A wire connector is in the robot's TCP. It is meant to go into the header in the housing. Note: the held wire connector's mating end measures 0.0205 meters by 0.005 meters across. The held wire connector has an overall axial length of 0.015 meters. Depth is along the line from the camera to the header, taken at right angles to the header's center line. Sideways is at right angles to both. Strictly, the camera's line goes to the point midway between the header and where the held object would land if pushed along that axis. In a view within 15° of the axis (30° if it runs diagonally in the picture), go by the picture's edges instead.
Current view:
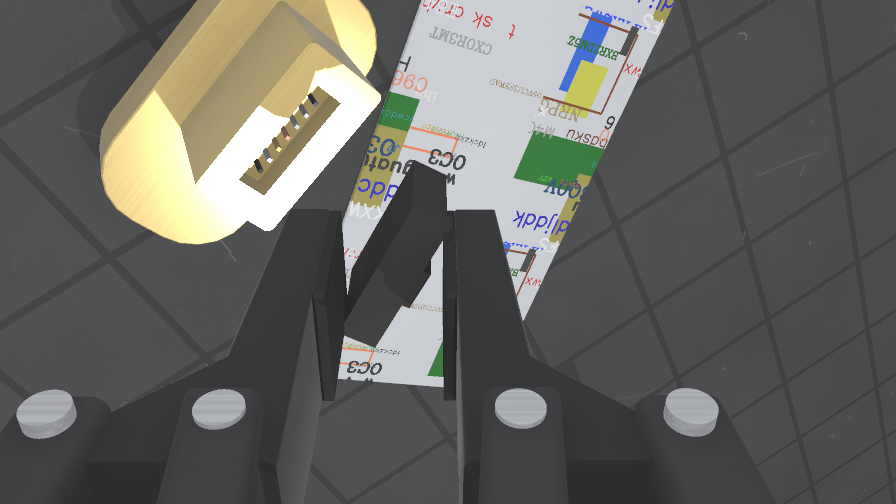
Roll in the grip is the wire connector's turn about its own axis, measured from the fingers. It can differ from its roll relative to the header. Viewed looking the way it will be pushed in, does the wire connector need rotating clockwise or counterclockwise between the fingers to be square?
counterclockwise

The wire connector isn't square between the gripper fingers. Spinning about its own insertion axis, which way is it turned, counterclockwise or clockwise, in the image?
clockwise

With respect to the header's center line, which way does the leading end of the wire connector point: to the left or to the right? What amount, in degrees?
Right, 19°

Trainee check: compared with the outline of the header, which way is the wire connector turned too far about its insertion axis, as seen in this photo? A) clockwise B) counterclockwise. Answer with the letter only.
B

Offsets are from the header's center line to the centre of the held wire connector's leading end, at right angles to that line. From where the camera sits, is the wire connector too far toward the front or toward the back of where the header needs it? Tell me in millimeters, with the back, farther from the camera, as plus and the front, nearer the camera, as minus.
+5 mm

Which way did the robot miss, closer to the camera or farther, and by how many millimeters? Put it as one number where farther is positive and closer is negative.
+5 mm

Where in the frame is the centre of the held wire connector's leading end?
(397, 222)

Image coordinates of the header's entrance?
(289, 141)

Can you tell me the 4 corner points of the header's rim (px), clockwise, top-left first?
(316, 84), (341, 103), (264, 196), (238, 179)

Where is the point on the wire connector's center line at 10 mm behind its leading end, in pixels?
(394, 260)

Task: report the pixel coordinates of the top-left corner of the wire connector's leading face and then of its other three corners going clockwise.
(414, 158), (446, 173), (381, 280), (351, 267)

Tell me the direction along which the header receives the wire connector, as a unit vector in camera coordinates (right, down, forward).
[-0.35, -0.50, 0.79]

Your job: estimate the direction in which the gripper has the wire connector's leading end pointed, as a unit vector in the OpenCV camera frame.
[-0.01, -0.54, 0.84]

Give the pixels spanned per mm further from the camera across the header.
5.5

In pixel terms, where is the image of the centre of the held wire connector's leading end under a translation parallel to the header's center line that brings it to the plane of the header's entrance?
(344, 141)

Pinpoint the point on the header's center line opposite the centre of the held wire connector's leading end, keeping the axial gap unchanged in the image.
(333, 225)

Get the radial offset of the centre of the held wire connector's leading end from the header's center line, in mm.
10 mm
